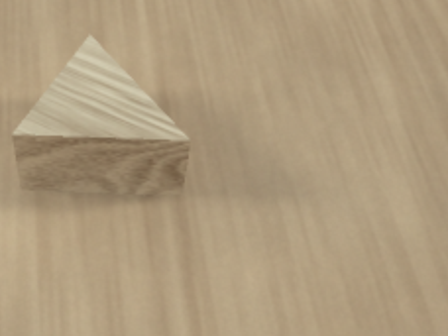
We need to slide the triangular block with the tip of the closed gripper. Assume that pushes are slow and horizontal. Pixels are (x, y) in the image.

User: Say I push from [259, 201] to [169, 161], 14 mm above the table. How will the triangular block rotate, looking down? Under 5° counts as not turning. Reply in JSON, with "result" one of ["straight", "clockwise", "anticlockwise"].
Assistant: {"result": "straight"}
